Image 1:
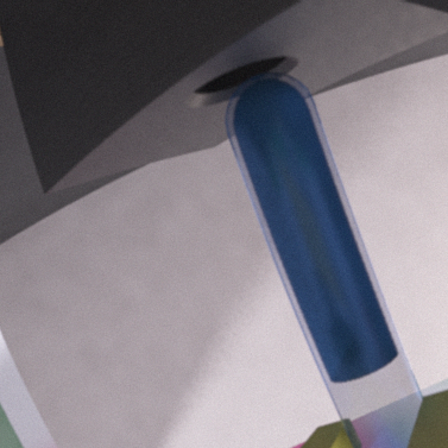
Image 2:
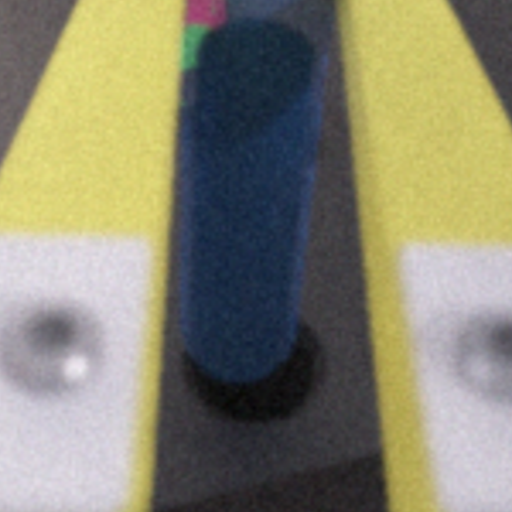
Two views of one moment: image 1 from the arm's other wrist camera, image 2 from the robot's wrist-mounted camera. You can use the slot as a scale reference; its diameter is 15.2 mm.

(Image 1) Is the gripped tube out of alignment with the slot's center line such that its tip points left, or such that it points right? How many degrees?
0°
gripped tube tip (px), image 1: [257, 77]
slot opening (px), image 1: [242, 82]
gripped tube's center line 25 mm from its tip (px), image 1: [310, 228]
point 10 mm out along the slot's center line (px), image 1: [262, 141]
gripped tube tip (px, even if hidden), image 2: [236, 354]
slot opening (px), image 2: [254, 361]
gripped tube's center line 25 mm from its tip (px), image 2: [245, 217]
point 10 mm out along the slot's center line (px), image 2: [257, 309]
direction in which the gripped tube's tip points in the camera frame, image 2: [-0.04, 0.80, 0.60]
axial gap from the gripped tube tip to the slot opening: 0.2 mm
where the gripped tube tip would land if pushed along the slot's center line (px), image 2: [236, 355]
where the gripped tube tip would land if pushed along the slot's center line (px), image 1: [257, 76]
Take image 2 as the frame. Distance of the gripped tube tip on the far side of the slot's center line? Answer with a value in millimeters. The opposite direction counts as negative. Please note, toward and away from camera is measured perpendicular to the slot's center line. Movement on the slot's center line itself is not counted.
0.7
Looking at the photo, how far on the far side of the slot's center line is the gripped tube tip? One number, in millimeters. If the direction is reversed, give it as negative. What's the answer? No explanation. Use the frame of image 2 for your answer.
0.7
